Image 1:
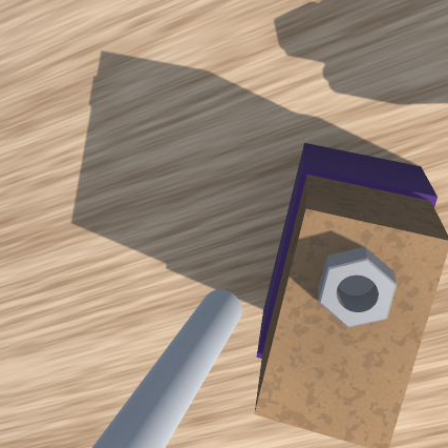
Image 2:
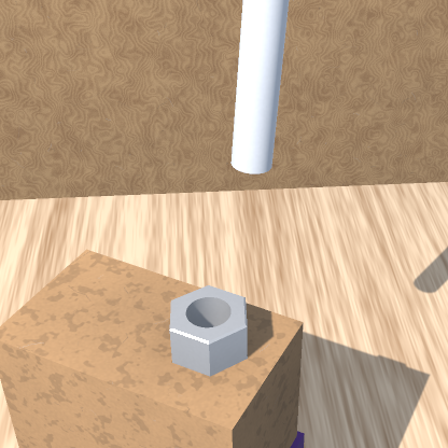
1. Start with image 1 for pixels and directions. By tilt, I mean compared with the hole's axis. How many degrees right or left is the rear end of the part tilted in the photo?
5.8° left.
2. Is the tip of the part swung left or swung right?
It's swung right.
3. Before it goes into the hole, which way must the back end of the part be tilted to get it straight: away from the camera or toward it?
The back end must be tilted 2.6° away from the camera.
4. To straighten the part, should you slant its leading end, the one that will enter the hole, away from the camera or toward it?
toward
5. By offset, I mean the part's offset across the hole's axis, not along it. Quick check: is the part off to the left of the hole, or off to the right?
It's off to the left.
